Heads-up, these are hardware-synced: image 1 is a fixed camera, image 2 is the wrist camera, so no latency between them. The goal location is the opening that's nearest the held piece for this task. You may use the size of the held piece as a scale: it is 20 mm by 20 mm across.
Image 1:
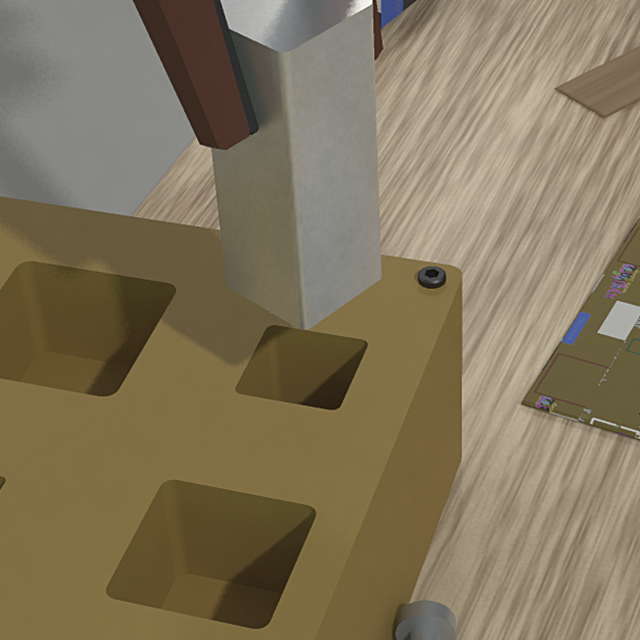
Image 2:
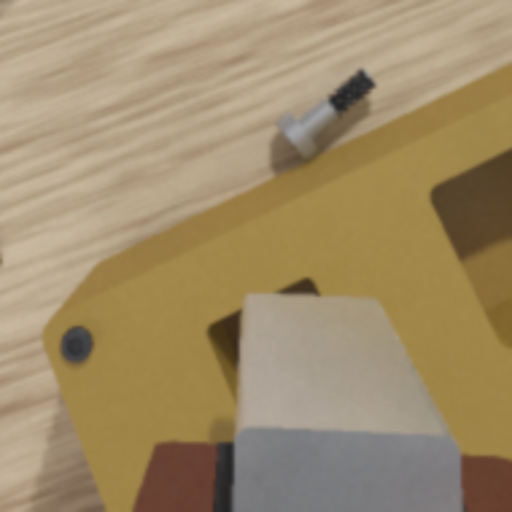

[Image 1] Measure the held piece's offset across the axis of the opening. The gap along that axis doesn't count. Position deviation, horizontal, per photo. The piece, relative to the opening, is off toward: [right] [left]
Right

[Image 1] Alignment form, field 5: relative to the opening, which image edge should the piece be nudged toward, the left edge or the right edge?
Left edge

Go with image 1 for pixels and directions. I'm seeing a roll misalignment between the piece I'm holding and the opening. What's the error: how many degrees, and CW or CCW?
26.5° CW

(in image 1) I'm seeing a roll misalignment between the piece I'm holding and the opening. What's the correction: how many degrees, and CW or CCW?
26.5° CCW

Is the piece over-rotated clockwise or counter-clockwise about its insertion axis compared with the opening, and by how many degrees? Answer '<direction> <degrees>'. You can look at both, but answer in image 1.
clockwise 26.5

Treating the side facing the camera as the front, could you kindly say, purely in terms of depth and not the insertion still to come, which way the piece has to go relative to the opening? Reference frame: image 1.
Toward the back

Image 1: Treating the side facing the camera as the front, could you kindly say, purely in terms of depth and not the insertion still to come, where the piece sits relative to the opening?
In front of it

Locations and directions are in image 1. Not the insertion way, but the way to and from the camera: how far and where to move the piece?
6.1 mm farther from the camera
